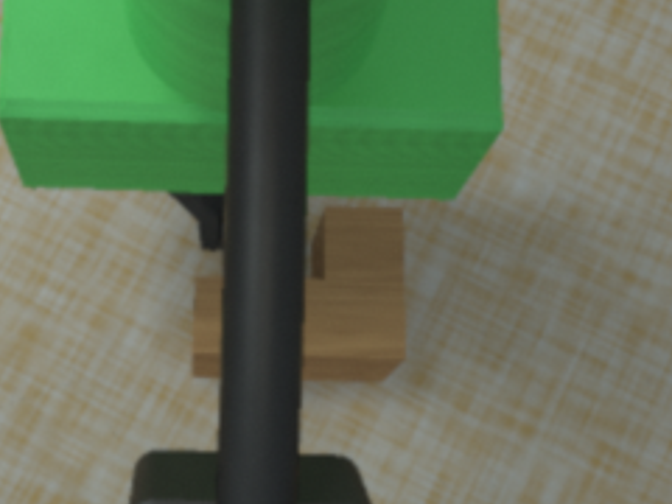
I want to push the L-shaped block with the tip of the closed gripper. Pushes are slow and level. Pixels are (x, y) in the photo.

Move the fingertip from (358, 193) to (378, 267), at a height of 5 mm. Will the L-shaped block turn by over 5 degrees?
Yes
